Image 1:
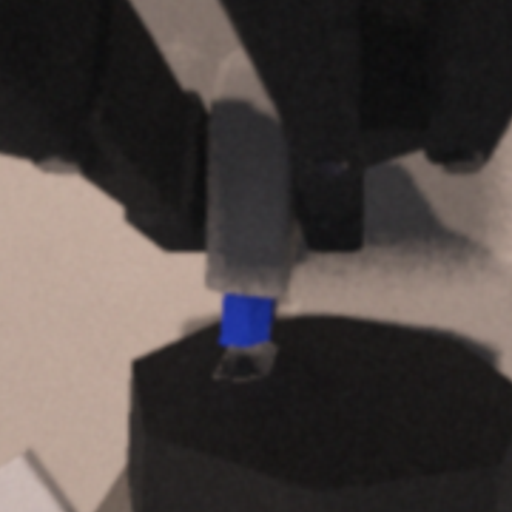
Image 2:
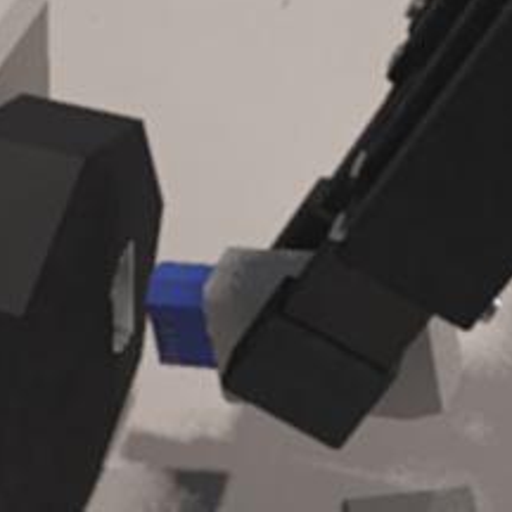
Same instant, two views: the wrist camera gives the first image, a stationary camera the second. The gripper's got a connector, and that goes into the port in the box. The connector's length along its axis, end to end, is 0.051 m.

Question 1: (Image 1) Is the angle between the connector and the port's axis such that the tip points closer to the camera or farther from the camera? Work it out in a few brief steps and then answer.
If it were straight, the connector would be seen about 71° from end-on
It's seen about 60° from end-on
Its tail end leans 71 - 60 = 11° closer to the camera, so its tip points farther from the camera
Final answer: farther
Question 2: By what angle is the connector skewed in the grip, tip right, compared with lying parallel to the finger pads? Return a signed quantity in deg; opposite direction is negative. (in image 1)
-6
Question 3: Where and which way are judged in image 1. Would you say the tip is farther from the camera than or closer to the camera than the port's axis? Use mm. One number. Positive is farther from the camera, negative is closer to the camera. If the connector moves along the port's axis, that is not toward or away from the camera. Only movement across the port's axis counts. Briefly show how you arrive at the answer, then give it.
Image 1: tip at [252, 321], port at [248, 358]
Image 2: tip at [160, 319], port at [122, 302]
Let g be the gap along the axis, d the offset away from image 1's camera, and s the offset to the right in image 1
s ≈ 0.2 mm
In image 1 it looks 7.0 mm out along the axis: 0.93 g + 0.37 d = 7.0
In image 2 it looks 1.2 mm across the axis (down is positive): 0.63 d + 0.77 s = 1.2
Solving: g = 6.9 mm, d = 1.7 mm
Final answer: 1.7
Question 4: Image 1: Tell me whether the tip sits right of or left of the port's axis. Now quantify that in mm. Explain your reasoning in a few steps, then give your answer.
Tip at [252, 321], port at [248, 358]
Gap along the axis ≈ 6.9 mm
Pushed straight in, it lands at [250, 355]
Its miss has a component of 1.0 px right
Scale that way ≈ 5.2 px/mm
Offset = 1.0 / 5.2 = 0.2 mm
Final answer: right, 0.2 mm
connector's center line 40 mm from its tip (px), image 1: [263, 121]
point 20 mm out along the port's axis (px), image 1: [255, 258]
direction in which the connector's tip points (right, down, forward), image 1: [-0.10, 0.93, 0.34]
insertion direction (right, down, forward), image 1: [-0.09, 0.98, 0.15]
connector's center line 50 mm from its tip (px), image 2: [438, 342]
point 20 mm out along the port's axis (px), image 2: [233, 328]
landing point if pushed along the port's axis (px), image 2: [122, 310]
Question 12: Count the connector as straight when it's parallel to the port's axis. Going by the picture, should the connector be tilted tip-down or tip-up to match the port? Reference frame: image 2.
tip-up
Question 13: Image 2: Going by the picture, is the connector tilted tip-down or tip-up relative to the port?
tip-down
